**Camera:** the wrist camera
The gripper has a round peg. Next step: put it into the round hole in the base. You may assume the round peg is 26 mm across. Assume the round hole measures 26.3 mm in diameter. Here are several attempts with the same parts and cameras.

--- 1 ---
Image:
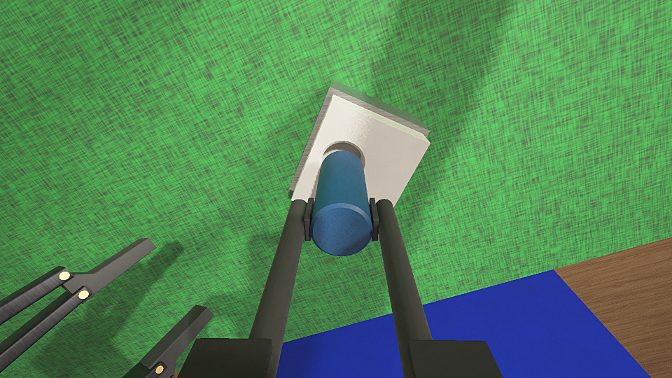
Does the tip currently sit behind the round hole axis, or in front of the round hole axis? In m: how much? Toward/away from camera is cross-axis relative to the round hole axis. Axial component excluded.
0.0000 m
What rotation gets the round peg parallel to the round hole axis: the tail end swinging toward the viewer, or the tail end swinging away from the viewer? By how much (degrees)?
0 degrees

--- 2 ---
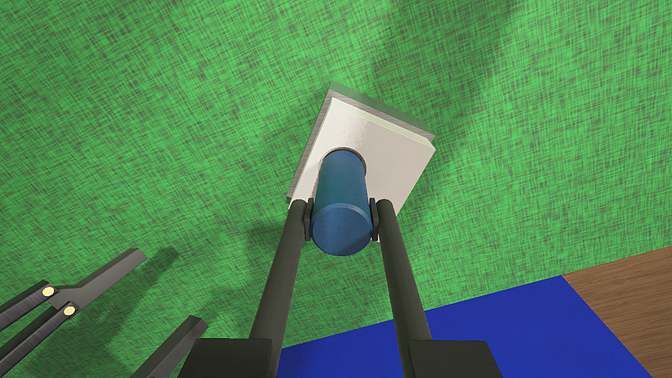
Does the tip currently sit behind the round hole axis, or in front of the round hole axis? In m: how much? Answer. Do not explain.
0.0000 m
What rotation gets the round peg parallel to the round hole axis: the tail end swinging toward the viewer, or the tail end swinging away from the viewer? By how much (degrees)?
Away, 1 degree

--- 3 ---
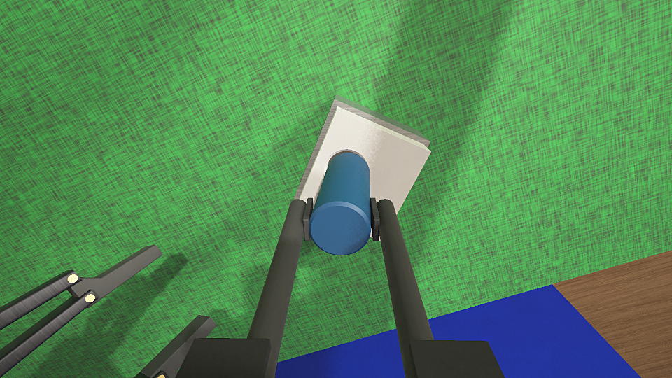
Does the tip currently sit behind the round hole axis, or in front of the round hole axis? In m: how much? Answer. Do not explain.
In front, 0.0046 m
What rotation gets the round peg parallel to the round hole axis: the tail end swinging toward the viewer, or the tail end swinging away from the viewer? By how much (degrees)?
Toward, 2 degrees
